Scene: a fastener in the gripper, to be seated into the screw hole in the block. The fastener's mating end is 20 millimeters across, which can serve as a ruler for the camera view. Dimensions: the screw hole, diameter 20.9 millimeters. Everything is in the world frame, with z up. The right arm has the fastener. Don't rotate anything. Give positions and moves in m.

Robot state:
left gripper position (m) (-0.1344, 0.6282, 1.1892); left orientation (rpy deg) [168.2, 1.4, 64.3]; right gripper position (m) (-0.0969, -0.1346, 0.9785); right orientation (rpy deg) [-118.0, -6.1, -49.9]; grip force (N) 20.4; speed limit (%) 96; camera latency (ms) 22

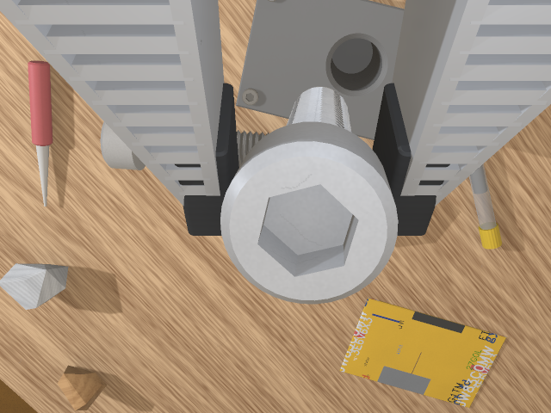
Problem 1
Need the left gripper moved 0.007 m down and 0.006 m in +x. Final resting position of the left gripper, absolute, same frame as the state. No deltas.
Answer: (-0.1284, 0.6282, 1.1822)
